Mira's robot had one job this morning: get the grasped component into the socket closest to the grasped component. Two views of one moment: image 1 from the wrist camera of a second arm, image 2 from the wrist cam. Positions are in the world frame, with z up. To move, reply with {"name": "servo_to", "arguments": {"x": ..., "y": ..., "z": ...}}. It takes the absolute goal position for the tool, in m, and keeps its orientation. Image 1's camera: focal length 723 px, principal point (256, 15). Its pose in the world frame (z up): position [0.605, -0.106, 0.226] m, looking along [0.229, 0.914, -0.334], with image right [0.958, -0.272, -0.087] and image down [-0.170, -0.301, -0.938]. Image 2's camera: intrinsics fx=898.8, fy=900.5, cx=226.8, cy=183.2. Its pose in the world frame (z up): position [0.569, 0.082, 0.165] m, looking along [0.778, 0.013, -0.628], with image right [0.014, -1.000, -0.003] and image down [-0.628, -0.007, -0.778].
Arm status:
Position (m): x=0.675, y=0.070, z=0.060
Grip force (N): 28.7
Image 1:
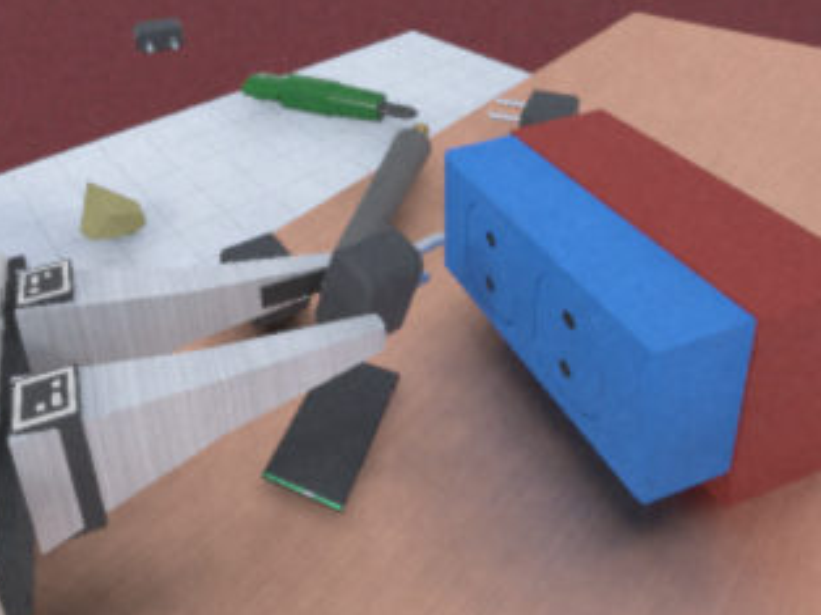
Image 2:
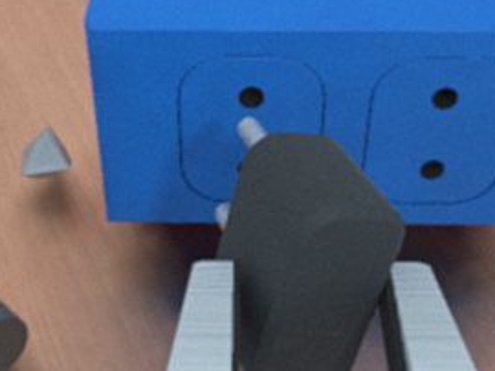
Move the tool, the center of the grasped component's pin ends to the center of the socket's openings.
{"name": "servo_to", "arguments": {"x": 0.695, "y": 0.067, "z": 0.054}}

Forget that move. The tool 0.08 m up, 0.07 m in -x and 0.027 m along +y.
{"name": "servo_to", "arguments": {"x": 0.605, "y": 0.097, "z": 0.140}}
